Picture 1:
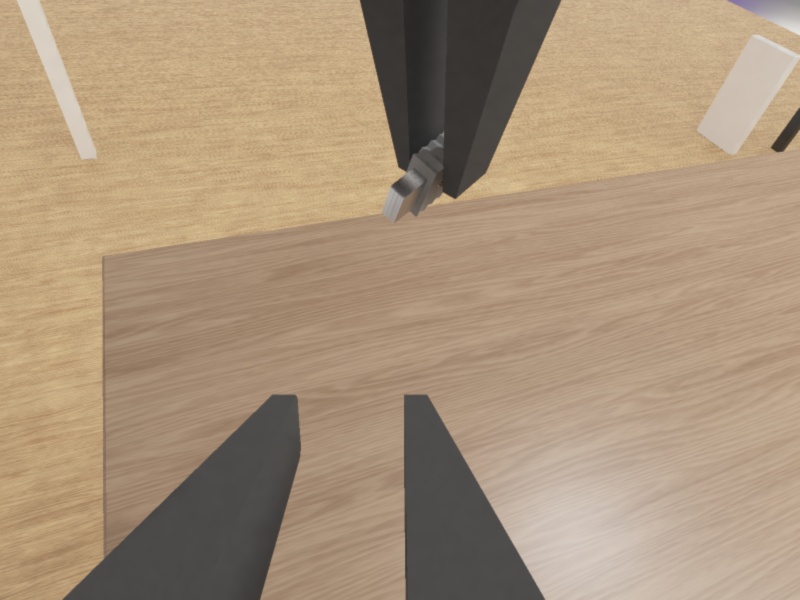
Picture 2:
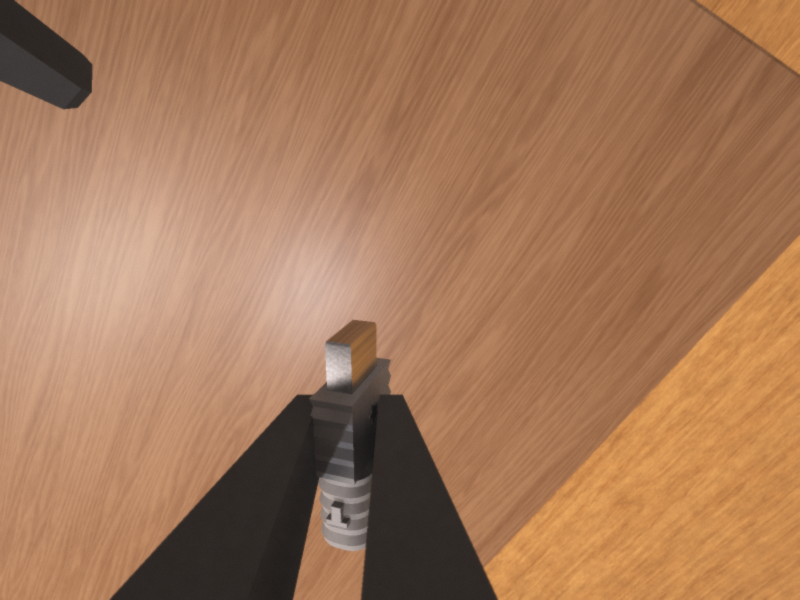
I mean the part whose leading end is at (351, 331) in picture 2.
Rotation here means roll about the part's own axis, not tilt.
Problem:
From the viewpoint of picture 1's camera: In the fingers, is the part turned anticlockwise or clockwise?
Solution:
clockwise
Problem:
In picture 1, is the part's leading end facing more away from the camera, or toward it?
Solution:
toward
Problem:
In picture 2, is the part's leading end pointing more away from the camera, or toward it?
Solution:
toward
